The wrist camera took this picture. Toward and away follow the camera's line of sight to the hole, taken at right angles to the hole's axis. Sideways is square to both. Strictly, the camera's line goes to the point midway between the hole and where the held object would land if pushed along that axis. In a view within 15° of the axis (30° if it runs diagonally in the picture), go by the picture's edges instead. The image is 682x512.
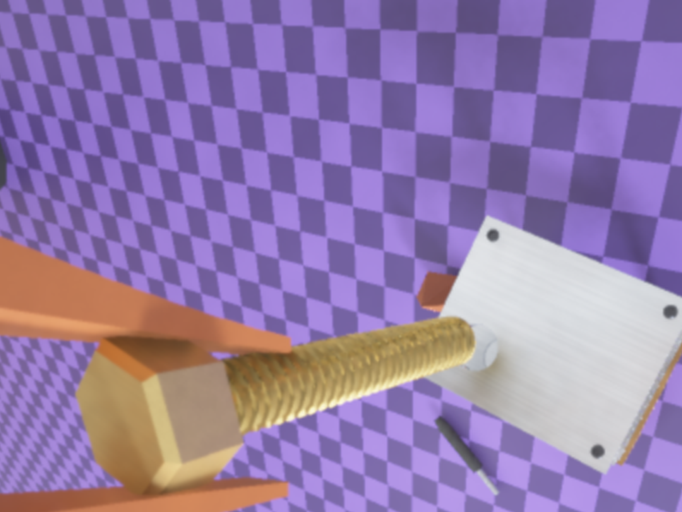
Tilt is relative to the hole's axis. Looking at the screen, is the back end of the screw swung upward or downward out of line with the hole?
downward
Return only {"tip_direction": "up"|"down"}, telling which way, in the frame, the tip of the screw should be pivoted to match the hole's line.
{"tip_direction": "down"}
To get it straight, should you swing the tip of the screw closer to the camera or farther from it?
farther
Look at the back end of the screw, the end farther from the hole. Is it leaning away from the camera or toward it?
Away
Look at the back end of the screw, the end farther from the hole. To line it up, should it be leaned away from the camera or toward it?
Toward it
